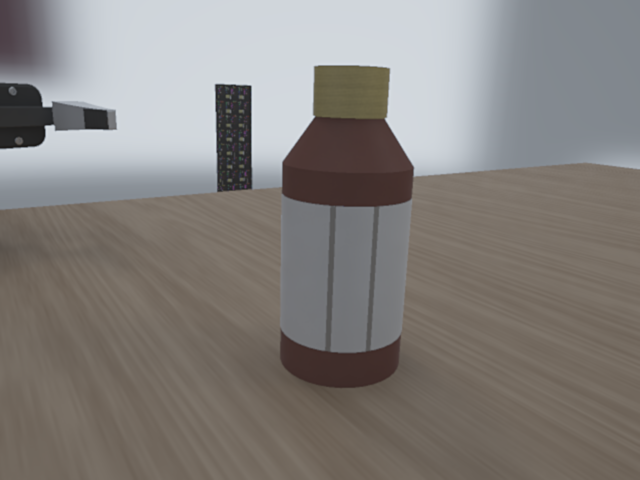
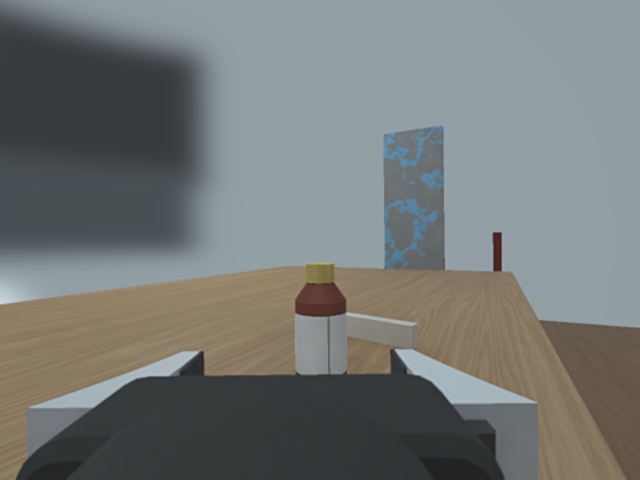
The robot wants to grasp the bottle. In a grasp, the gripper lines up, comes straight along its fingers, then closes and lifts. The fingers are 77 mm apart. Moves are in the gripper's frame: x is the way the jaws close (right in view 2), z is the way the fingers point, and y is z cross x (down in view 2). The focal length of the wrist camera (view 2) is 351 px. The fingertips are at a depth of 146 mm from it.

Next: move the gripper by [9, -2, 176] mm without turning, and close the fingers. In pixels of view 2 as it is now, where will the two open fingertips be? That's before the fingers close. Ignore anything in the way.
[277, 295] and [361, 294]

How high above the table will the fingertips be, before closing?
89 mm

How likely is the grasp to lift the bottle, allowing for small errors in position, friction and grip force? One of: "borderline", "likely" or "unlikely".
unlikely

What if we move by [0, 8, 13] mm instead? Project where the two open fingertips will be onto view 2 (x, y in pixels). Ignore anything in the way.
[214, 374] and [384, 372]

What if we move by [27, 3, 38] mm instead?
[279, 346] and [426, 344]
